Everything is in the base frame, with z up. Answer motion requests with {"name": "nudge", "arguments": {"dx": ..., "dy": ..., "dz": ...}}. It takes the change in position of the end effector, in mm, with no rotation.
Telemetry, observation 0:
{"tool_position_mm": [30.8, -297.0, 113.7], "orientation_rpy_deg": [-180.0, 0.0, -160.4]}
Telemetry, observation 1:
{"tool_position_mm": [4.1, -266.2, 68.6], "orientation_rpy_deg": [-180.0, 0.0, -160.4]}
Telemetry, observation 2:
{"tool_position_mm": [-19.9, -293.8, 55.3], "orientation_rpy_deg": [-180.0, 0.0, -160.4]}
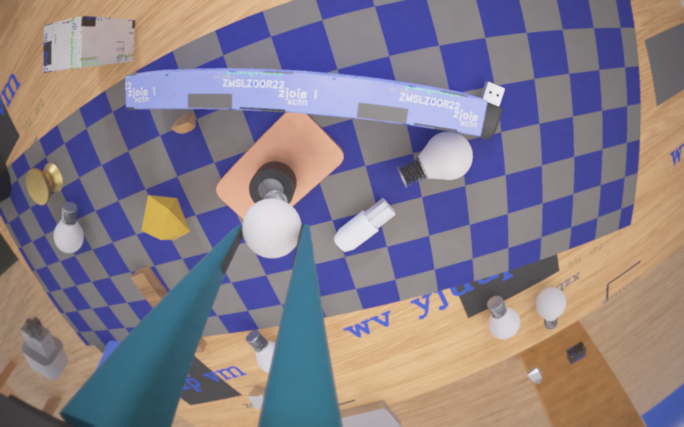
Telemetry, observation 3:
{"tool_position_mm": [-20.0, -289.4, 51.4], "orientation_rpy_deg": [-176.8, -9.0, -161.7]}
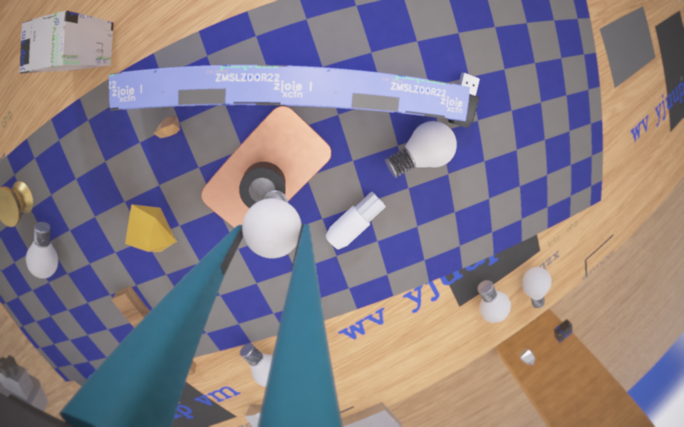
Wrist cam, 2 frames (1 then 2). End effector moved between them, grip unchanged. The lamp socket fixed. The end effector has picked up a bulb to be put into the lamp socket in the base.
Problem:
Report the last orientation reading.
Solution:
[-176.8, -9.0, -161.7]

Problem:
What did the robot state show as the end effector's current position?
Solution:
[-20.0, -289.4, 51.4]
